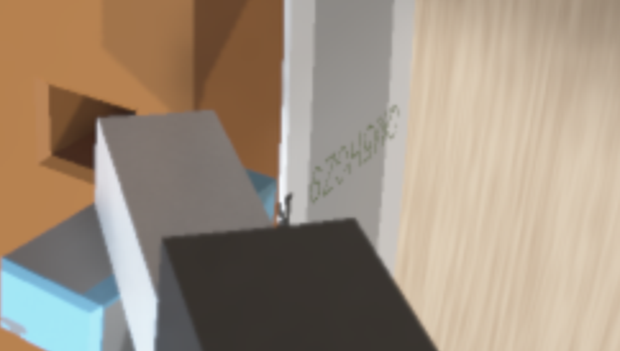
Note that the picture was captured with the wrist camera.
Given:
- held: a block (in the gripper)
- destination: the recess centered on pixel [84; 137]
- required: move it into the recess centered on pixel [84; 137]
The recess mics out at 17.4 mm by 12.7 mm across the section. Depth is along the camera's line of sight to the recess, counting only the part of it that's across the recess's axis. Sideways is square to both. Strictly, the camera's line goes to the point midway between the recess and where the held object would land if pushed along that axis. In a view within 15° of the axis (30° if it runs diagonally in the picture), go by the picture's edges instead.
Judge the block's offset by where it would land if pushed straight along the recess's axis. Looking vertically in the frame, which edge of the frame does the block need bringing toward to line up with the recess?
The top edge
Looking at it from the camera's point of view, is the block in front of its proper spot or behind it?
front
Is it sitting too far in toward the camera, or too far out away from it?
Too far in toward the camera
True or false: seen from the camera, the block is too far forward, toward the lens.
True
